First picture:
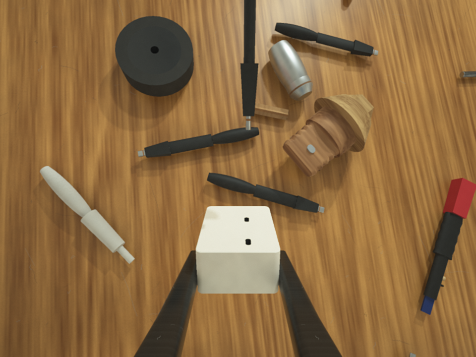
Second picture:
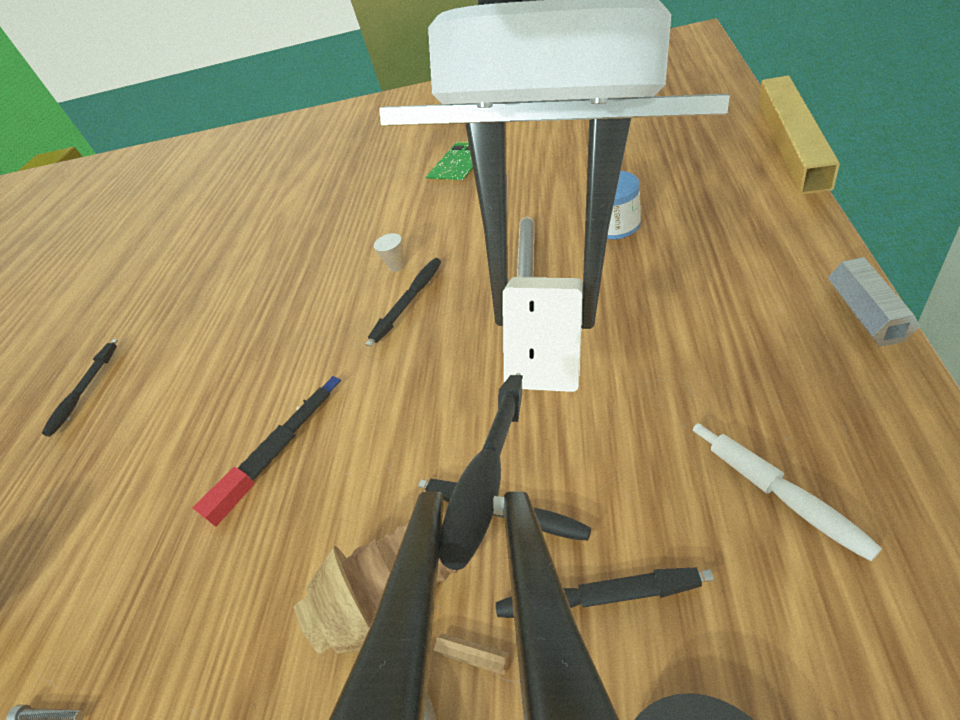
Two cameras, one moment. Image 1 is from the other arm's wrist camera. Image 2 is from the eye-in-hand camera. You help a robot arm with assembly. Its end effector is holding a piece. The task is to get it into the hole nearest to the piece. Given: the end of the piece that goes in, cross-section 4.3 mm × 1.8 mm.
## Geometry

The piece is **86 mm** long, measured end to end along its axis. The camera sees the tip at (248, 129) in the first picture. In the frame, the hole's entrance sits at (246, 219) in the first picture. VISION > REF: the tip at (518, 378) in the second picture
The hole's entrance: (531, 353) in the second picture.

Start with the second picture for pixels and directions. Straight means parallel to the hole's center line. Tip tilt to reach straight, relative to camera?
2° toward the camera.

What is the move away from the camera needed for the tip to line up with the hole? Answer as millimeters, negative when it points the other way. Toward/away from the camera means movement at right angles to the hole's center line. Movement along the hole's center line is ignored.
5.9

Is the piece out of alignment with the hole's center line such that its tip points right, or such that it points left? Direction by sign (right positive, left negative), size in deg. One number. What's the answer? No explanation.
1

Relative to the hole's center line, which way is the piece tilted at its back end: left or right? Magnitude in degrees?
left, 1 degree
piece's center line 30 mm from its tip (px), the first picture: (249, 34)
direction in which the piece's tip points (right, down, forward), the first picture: [0.00, 0.95, 0.33]
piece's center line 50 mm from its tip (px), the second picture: (489, 456)
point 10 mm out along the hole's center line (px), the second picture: (528, 363)
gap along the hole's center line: 37.4 mm
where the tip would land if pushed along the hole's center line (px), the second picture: (531, 338)
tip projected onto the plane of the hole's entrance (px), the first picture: (247, 226)

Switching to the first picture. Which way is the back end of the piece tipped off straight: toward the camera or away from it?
The back end is tipped toward the camera.

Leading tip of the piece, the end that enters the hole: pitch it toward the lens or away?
Toward the lens
